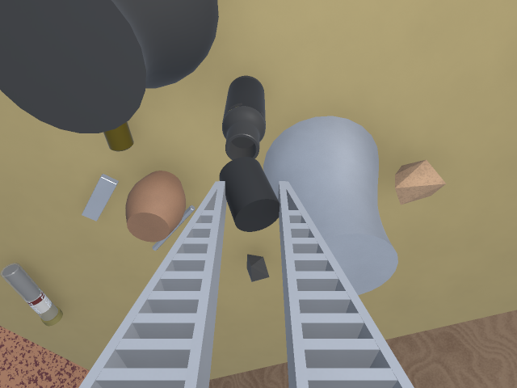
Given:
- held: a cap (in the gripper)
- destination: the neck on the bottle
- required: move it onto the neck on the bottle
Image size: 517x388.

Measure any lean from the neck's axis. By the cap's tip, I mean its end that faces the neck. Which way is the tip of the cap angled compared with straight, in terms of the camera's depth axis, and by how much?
Toward the camera, 7°
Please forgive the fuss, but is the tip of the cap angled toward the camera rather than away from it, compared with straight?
Yes
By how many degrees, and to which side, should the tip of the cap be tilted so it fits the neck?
19° to the right
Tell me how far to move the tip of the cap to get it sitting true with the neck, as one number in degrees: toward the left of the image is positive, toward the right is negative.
-19°
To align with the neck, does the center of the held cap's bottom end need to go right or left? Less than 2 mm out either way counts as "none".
none
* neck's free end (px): (242, 149)
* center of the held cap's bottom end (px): (240, 173)
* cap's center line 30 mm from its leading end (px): (257, 213)
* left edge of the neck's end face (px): (225, 148)
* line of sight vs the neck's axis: 32°
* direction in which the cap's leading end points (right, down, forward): [-0.32, -0.70, 0.63]
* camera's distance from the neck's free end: 20.2 cm
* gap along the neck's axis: 25.4 mm
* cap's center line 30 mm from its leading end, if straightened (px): (237, 209)
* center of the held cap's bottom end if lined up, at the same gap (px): (240, 173)
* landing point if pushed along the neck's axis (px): (242, 149)
